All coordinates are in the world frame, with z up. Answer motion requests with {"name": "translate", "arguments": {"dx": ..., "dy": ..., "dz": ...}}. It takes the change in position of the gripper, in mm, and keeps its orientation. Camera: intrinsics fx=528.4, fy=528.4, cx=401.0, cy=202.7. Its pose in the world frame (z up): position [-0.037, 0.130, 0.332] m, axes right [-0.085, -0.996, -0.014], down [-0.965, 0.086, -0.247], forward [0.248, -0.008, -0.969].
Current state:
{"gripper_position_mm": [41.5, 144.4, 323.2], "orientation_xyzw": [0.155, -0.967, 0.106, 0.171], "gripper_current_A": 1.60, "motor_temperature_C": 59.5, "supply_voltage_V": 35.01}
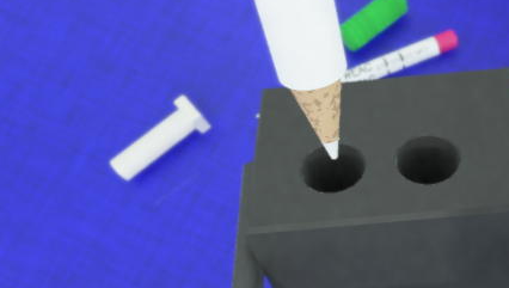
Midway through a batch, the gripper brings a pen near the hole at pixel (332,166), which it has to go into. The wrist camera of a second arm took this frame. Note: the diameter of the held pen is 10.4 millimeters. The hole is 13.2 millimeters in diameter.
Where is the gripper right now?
[41.5, 144.4, 323.2]
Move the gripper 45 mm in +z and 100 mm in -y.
{"name": "translate", "arguments": {"dx": 0.0, "dy": -100.0, "dz": 45.0}}
